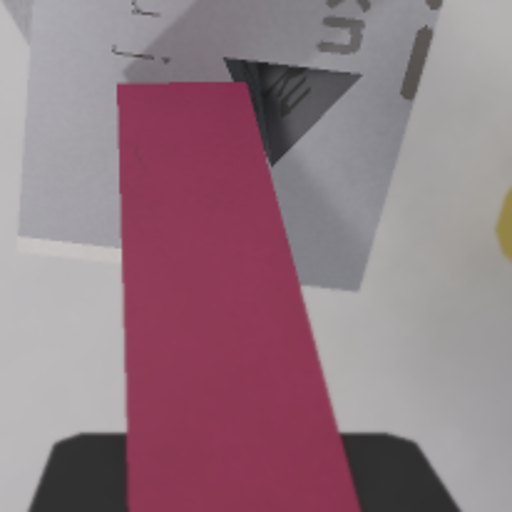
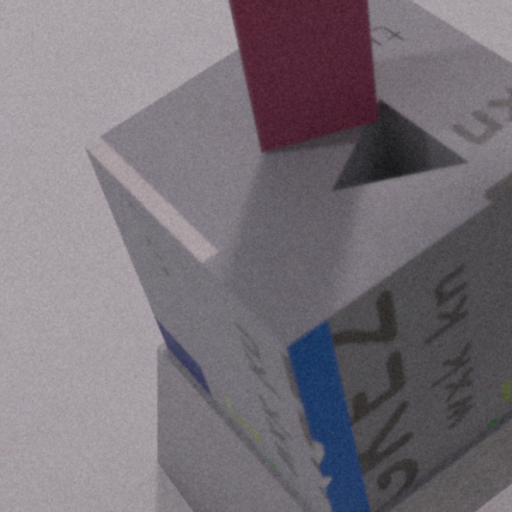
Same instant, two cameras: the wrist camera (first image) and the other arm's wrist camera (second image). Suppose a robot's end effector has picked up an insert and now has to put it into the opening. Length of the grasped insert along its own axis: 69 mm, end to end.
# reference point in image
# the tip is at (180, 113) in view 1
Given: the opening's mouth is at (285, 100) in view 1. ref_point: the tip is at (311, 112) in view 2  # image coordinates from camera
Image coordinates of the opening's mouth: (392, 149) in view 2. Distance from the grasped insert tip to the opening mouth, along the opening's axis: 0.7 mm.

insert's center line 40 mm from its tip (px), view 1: (218, 392)
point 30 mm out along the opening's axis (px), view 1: (318, 277)
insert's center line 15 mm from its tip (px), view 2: (297, 22)
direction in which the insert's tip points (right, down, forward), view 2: [0.19, 0.54, 0.82]
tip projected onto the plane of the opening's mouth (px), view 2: (312, 116)
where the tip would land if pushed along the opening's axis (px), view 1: (180, 111)
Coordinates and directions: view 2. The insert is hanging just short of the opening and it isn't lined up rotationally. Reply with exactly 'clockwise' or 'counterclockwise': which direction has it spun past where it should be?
counterclockwise
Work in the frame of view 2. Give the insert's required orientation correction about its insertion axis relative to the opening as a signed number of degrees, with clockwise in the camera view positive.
6°
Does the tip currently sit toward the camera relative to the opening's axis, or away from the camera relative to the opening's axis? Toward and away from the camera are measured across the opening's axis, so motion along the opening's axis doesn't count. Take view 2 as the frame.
away
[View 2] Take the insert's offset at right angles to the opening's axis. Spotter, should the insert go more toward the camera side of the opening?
Yes
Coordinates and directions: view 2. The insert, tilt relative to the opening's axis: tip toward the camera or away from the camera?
away
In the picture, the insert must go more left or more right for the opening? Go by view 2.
More right
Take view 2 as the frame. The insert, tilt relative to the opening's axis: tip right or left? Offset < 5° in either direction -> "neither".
neither
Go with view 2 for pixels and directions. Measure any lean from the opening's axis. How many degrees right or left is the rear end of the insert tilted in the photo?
2° right.
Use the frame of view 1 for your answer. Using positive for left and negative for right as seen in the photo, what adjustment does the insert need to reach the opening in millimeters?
-12.3 mm
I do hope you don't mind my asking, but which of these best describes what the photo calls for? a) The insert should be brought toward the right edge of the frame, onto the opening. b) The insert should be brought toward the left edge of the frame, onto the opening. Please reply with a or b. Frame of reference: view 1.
a
